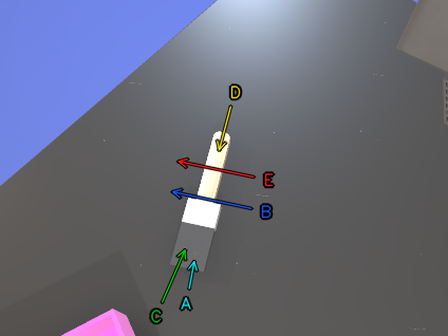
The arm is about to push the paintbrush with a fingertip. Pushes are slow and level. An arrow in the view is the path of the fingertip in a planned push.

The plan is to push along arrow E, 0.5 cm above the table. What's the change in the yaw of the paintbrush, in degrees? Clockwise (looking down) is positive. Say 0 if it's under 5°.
-35

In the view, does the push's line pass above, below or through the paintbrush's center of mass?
Above it

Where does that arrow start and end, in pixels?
From (253, 177) to (178, 161)
